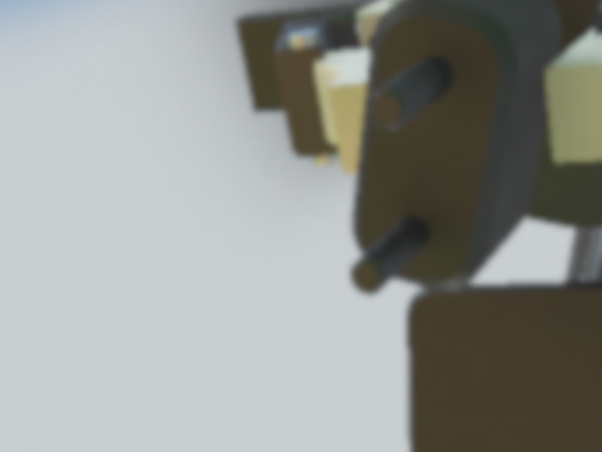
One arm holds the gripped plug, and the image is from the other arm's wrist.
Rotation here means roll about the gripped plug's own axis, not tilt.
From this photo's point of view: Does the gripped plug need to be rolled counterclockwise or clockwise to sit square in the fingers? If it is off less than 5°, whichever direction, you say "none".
counterclockwise
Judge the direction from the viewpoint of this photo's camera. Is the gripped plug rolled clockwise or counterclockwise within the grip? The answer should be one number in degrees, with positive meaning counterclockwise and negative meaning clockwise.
-17
